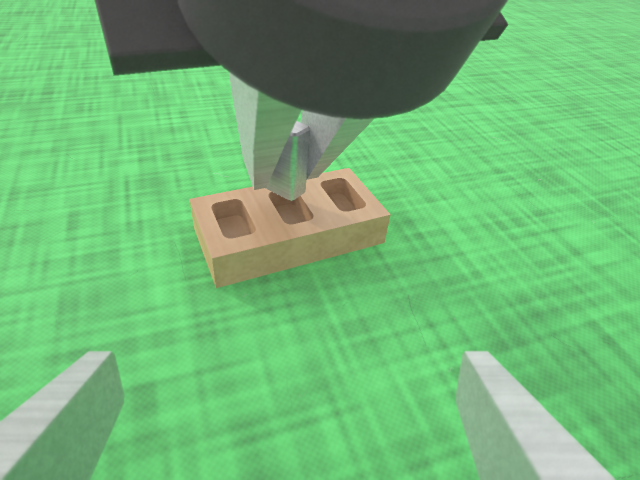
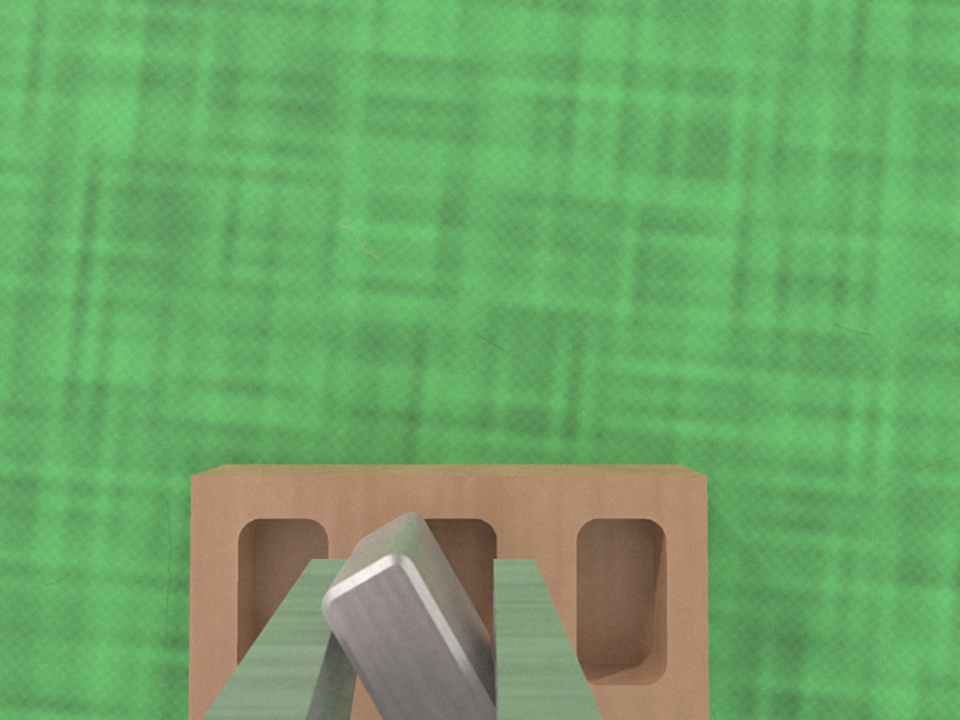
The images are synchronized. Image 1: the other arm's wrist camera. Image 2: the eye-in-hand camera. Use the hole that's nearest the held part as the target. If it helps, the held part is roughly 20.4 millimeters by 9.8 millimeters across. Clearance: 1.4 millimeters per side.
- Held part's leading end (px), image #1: (279, 187)
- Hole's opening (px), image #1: (290, 205)
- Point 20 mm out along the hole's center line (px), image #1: (291, 162)
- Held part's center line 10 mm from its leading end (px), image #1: (280, 165)
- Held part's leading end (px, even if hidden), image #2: (423, 592)
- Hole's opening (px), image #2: (452, 601)
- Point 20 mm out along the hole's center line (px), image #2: (446, 650)
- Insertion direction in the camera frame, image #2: [0.00, 0.03, 1.00]
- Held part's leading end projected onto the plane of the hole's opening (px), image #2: (426, 578)
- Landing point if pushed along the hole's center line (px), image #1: (279, 202)
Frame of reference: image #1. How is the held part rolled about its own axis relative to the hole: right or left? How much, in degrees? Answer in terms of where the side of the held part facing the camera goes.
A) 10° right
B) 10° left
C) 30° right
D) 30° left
C
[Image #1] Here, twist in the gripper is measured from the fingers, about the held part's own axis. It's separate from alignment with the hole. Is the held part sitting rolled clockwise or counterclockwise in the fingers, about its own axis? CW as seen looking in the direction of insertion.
Counterclockwise
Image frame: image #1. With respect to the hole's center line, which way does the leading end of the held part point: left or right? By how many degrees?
Left, 1°
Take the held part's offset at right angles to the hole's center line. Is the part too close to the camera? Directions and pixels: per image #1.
No.
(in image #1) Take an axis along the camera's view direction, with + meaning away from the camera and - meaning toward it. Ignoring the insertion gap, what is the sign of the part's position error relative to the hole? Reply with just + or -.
+
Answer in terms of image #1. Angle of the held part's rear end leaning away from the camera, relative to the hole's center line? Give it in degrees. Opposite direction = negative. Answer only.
1
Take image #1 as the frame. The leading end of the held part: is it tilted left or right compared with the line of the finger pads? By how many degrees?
Left, 2°
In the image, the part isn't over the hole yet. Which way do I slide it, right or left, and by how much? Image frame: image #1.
Right, 4.5 mm
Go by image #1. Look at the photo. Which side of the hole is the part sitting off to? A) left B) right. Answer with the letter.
A
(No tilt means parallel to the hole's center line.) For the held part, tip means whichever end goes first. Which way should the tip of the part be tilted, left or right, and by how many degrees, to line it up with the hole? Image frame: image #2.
Right, 2 degrees
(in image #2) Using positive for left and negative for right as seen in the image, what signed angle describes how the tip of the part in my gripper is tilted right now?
2°
